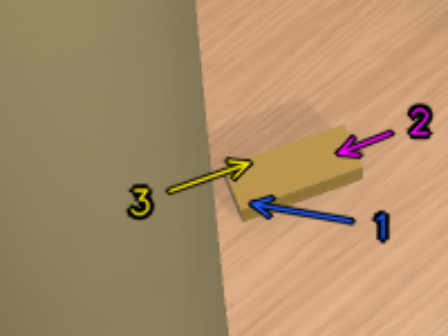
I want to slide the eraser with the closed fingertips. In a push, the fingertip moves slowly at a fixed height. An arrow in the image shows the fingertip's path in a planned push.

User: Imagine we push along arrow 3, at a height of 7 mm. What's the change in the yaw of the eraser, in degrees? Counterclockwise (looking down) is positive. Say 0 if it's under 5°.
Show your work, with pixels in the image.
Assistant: The push goes from (169, 191) to (248, 163).
In the image, it goes mostly right.
The center of mass is at (293, 172).
The push's line passes above the center of mass.
Pushing right, above the center of mass, turns it clockwise.
Answer: -11
